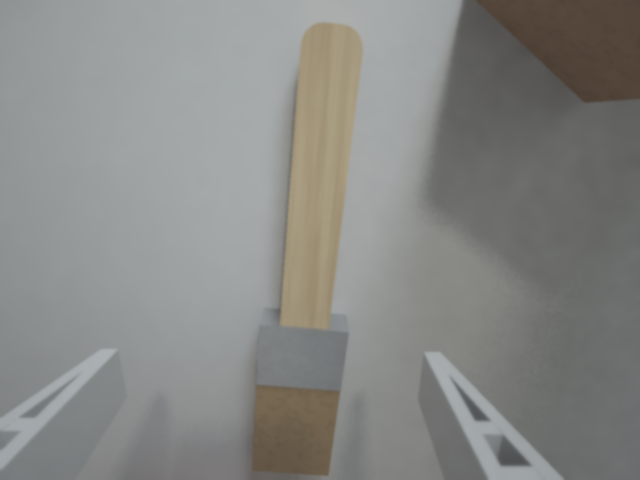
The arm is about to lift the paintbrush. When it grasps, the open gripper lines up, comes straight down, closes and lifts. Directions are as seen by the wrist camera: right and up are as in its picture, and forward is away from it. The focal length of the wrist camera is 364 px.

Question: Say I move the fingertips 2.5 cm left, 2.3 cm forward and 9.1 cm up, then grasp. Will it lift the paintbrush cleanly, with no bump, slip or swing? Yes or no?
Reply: No
